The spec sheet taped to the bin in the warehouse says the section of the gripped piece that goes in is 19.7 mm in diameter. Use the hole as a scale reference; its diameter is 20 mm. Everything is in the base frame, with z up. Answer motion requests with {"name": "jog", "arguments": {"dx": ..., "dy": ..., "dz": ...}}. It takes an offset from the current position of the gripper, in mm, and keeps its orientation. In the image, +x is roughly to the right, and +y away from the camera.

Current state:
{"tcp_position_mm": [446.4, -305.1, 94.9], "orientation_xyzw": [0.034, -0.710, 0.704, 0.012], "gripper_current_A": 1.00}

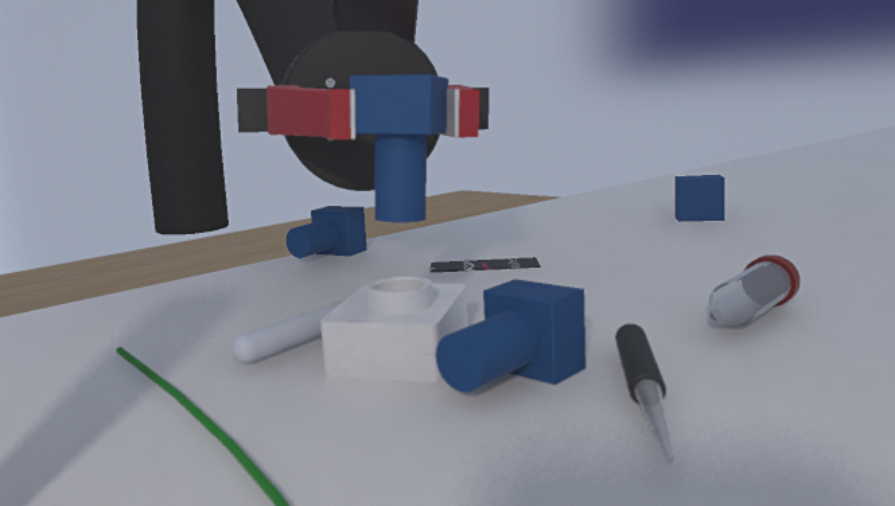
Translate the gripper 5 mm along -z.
{"name": "jog", "arguments": {"dx": 0.0, "dy": 0.0, "dz": -5.0}}

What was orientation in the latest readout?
[0.034, -0.710, 0.704, 0.012]
